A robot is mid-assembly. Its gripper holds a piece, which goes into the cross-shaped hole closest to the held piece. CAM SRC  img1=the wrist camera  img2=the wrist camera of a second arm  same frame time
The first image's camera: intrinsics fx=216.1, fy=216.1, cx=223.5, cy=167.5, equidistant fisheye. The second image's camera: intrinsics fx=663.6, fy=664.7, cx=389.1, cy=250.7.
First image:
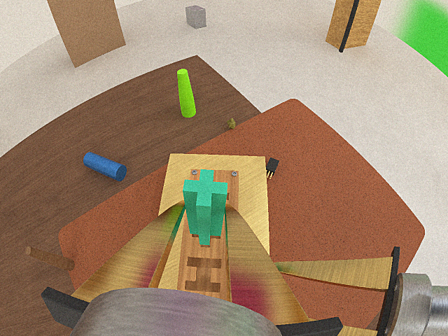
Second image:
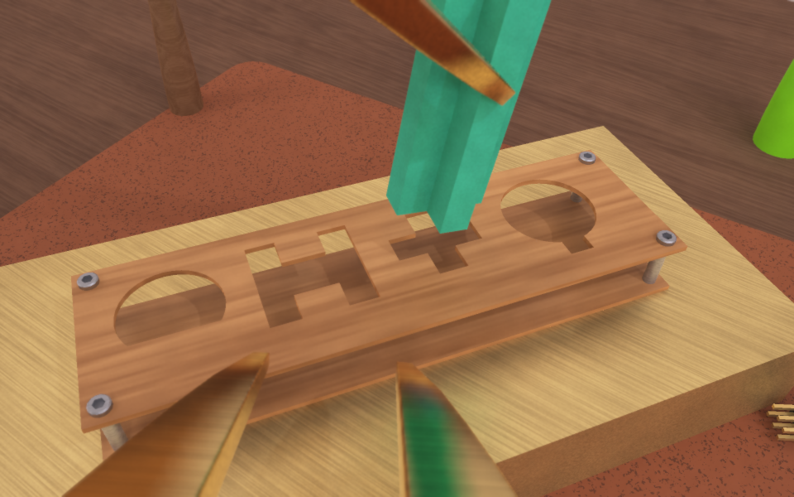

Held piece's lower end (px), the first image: [205, 230]
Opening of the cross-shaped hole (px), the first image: [206, 233]
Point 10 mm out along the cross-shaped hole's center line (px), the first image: [205, 231]
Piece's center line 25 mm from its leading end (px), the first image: [205, 220]
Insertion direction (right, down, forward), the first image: [0.00, 0.53, 0.85]
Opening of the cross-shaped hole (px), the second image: [435, 239]
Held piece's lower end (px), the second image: [434, 199]
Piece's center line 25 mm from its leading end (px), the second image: [450, 139]
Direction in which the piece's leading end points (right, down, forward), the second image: [-0.16, 0.69, 0.70]
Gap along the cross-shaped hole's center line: 20.5 mm
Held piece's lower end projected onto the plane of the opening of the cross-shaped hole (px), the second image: [430, 243]
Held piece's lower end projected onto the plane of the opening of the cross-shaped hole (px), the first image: [207, 235]
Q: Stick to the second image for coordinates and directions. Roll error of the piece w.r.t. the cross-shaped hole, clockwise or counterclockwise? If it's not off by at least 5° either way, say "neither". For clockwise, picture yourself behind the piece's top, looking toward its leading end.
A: neither
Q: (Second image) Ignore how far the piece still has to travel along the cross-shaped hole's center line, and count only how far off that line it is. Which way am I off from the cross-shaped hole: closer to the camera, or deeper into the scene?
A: Closer to the camera.
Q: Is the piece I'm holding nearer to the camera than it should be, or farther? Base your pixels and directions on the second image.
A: It's nearer than it should be.
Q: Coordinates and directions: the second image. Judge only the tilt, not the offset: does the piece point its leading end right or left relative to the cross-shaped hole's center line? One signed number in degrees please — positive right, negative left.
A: -9
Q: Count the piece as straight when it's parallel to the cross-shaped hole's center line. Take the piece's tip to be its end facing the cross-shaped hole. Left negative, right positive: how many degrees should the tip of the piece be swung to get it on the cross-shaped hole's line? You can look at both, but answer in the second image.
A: 9°
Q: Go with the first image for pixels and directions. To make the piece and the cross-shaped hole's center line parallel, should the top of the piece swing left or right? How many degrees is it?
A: 4° left
